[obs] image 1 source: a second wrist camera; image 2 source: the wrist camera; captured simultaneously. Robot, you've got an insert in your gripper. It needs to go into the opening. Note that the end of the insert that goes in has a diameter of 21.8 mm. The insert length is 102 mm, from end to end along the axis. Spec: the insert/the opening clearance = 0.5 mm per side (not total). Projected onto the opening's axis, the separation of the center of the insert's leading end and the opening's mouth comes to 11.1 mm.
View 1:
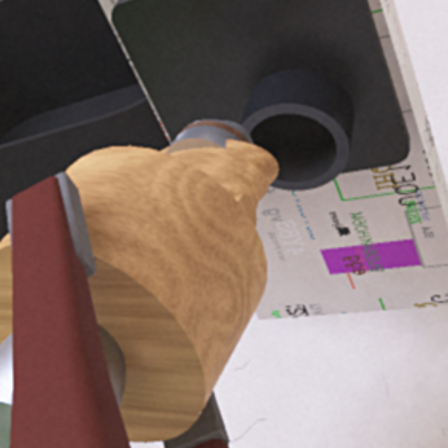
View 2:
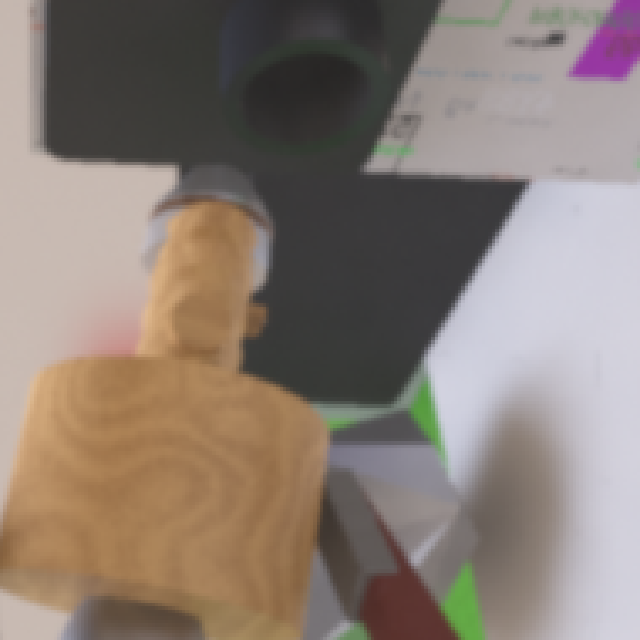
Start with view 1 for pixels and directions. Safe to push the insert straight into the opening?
Not yet. Swing the insert's back end 11.1° to the right and 4.1° further from the camera, pivoting on its tip. Move the insert 15 mm to the right and 7 mm further from the camera. Then push it straight in.
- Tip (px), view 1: (229, 141)
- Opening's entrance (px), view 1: (291, 149)
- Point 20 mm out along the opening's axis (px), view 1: (279, 199)
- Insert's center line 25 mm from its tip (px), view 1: (190, 195)
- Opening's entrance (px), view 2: (304, 101)
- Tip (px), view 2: (218, 182)
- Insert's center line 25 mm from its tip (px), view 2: (196, 308)
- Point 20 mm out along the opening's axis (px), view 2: (311, 193)
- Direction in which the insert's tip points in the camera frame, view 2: [0.20, -0.94, 0.29]
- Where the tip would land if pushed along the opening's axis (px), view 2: (217, 133)
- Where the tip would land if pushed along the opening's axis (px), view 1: (237, 114)
